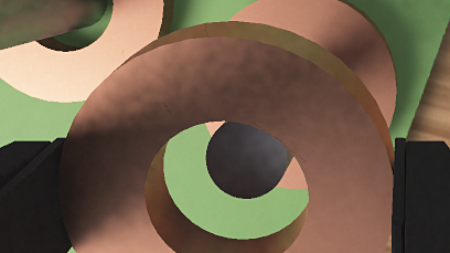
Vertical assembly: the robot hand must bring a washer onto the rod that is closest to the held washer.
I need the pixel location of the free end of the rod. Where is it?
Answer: [246, 157]

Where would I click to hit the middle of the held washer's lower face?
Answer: [239, 170]

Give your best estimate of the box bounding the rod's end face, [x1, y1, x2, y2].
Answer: [205, 117, 287, 198]

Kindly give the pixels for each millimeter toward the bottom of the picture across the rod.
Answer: 6.3

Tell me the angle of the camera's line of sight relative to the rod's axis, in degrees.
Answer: 23

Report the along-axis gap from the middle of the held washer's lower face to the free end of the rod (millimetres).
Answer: 9

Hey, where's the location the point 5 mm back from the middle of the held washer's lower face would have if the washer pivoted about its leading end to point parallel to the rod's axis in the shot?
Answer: [230, 183]

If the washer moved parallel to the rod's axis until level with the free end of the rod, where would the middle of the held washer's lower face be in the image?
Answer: [254, 150]

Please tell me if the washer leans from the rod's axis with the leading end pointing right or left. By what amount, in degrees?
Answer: 0 degrees

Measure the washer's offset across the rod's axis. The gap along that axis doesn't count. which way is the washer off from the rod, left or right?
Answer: right

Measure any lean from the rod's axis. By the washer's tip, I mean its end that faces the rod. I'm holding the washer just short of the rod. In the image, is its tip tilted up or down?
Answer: Up

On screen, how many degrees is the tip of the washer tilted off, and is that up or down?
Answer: 11°, up

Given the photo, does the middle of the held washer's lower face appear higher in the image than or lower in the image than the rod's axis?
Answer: higher

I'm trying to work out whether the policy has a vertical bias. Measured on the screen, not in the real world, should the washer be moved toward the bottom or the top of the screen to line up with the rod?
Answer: Bottom
